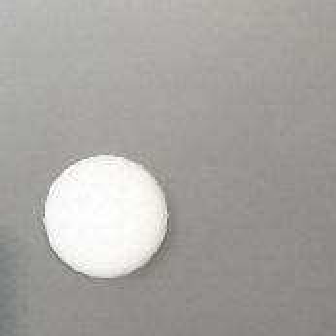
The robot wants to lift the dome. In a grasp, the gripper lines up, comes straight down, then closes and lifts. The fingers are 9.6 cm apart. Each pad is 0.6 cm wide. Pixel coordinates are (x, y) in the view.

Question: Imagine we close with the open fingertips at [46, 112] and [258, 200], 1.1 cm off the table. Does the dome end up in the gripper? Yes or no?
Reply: No
